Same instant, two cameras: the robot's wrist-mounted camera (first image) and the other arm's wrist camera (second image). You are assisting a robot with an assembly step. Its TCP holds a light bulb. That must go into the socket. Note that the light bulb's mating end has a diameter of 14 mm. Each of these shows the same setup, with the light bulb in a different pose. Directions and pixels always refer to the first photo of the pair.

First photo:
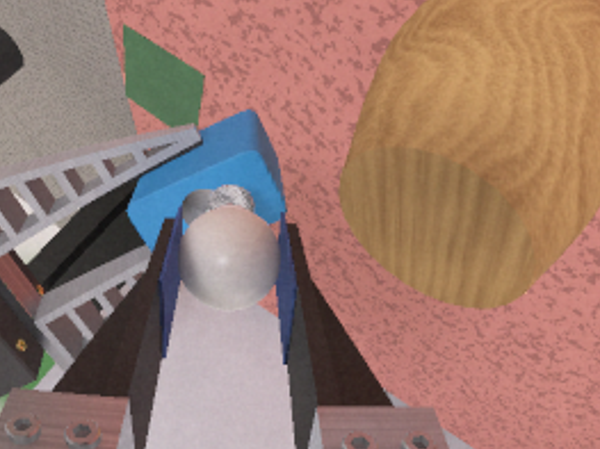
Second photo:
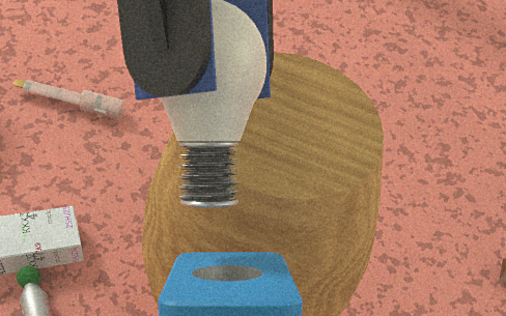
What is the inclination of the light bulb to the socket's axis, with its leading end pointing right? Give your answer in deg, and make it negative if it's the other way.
0
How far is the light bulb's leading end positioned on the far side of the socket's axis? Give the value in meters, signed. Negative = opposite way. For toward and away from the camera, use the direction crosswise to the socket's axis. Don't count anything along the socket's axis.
-0.0095
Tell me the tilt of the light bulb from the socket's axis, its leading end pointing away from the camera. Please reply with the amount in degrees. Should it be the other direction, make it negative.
0
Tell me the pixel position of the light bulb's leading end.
[230, 204]
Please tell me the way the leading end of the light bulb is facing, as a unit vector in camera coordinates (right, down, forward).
[0.01, -0.55, 0.83]

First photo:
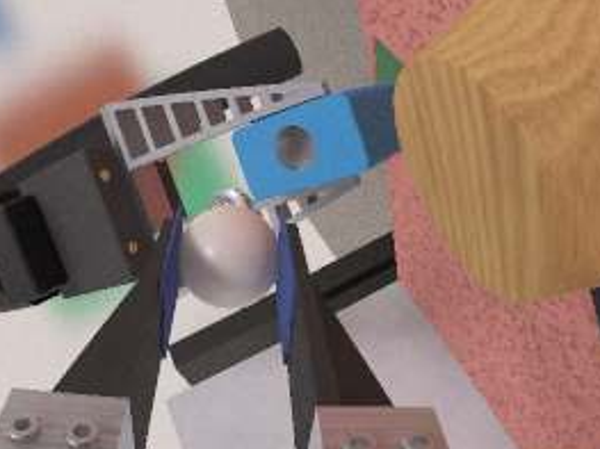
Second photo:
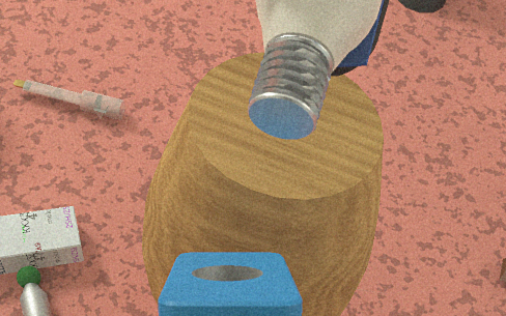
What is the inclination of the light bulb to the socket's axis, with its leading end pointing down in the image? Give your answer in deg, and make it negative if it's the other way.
-19
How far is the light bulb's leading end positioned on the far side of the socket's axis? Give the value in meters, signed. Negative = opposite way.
0.0086
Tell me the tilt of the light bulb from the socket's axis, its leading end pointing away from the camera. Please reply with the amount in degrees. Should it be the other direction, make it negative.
30
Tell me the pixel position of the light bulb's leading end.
[231, 209]
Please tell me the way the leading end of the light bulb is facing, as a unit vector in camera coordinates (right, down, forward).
[0.01, -0.50, 0.87]

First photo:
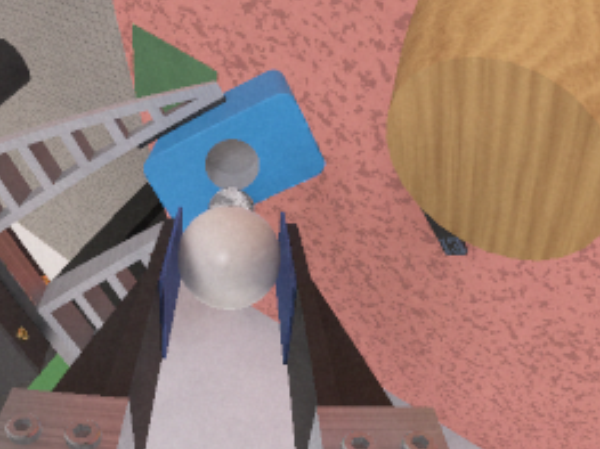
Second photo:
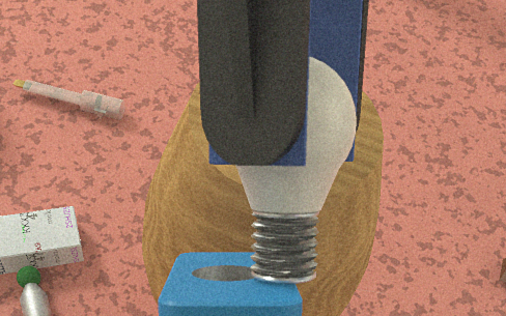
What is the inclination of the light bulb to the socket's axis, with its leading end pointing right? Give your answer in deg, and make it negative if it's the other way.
0
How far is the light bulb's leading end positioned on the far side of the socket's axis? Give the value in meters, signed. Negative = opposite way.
0.0132
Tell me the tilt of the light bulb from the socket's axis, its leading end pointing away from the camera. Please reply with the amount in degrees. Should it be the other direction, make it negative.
-1
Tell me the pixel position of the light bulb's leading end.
[231, 208]
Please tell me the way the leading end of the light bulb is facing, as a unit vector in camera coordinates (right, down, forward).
[0.01, -0.51, 0.86]

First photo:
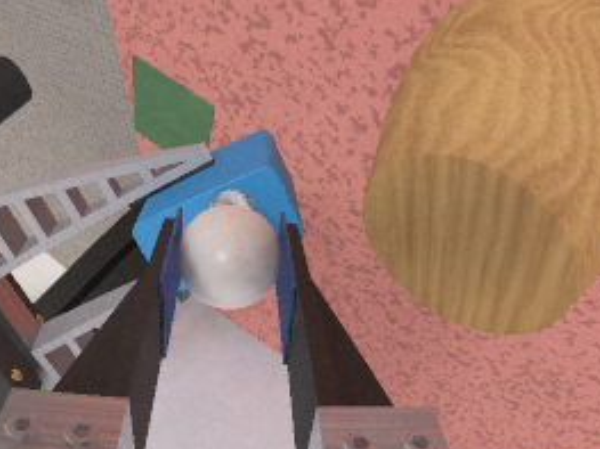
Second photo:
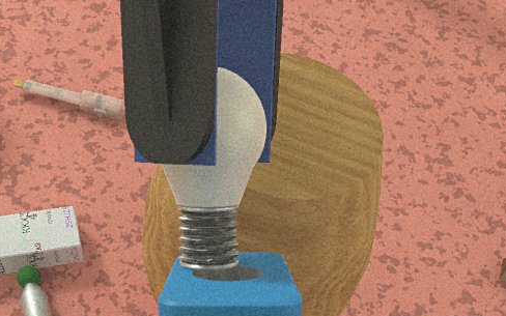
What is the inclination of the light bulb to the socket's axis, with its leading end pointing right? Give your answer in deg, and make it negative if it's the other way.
0
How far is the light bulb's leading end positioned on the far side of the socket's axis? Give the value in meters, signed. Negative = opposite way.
-0.0075
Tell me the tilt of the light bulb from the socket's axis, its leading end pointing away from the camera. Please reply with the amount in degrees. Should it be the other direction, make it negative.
0
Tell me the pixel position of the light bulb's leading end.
[232, 210]
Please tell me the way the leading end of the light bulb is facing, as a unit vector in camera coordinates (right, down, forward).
[0.02, -0.48, 0.88]

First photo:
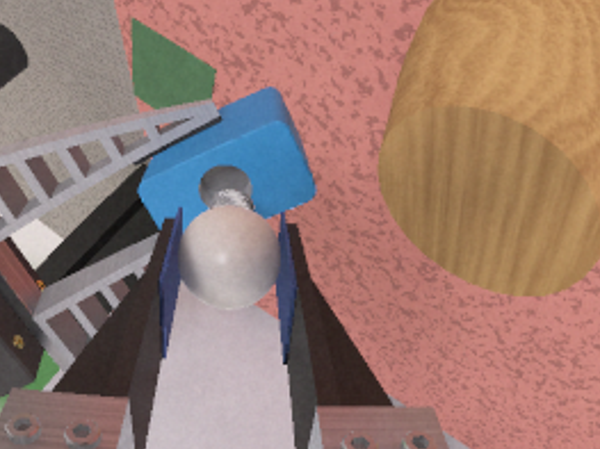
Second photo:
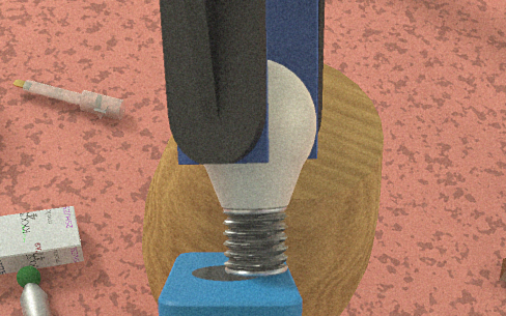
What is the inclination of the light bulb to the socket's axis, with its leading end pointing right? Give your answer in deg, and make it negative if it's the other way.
0
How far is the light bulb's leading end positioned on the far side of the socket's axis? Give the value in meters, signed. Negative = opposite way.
0.0059
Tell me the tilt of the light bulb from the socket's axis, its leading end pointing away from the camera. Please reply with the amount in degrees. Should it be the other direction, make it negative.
2
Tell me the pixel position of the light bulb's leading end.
[231, 209]
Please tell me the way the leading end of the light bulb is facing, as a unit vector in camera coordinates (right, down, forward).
[0.01, -0.50, 0.87]
